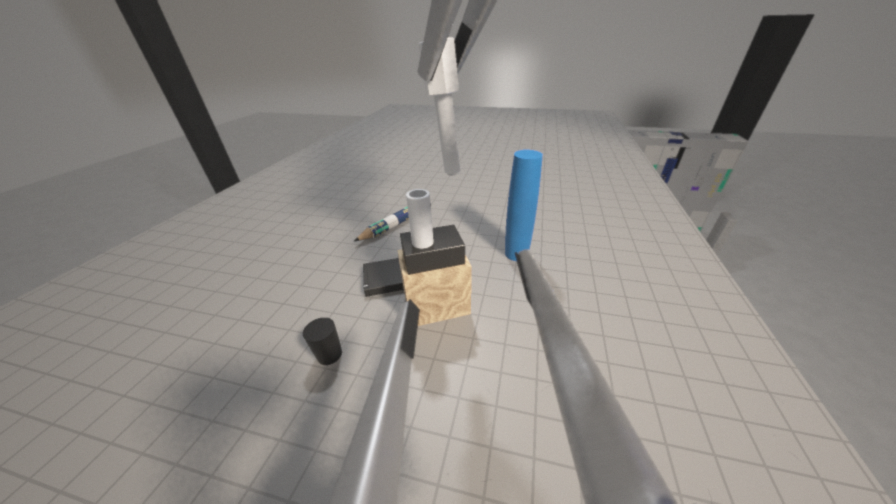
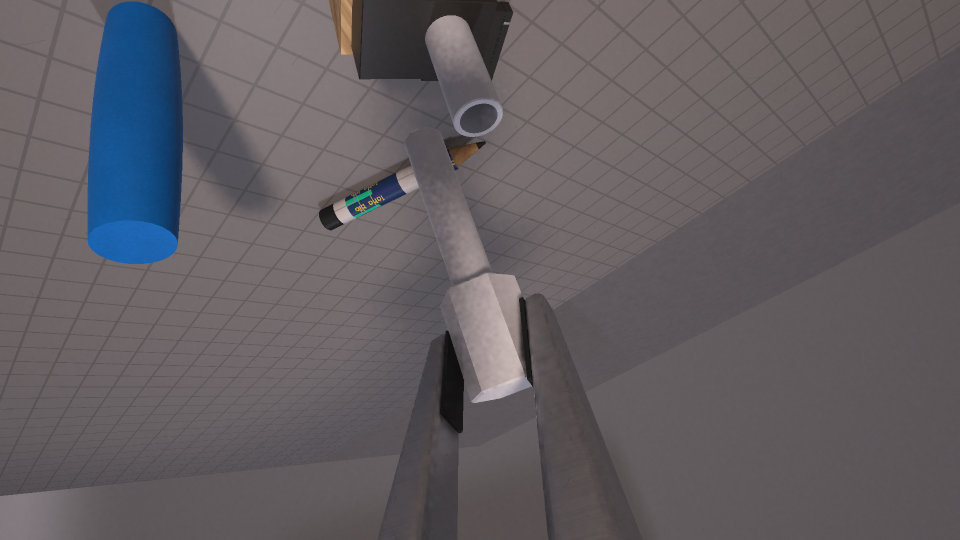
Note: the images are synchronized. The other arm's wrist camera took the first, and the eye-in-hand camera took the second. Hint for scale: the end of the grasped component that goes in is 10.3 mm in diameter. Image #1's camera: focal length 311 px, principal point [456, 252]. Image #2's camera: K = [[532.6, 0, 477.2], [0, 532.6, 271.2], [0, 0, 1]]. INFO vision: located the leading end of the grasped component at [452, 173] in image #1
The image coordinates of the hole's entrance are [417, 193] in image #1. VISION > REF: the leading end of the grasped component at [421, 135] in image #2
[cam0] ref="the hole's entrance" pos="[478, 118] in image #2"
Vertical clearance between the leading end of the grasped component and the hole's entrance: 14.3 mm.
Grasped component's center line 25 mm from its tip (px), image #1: [447, 133]
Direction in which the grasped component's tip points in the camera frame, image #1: [0.12, 0.84, 0.53]
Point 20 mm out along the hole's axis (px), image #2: [497, 167]
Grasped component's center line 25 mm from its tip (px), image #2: [448, 212]
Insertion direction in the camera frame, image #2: [-0.27, -0.85, 0.46]
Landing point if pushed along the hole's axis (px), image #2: [410, 98]
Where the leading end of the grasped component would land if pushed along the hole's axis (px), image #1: [453, 194]
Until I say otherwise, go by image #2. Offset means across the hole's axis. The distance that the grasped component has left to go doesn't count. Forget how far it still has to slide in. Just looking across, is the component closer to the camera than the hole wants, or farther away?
closer
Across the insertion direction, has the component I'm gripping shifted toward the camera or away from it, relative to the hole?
It has shifted toward the camera.
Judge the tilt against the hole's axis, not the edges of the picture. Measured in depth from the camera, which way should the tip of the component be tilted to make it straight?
Away from the camera
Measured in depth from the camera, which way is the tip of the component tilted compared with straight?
Toward the camera
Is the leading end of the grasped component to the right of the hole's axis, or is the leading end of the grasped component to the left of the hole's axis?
Left
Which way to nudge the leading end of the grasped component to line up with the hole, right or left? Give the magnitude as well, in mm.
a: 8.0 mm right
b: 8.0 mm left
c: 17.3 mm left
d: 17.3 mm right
d
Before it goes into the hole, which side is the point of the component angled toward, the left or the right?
It's angled toward the left.
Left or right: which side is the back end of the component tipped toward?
Right
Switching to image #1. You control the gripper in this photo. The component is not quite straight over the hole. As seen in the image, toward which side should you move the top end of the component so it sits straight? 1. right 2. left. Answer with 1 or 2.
1
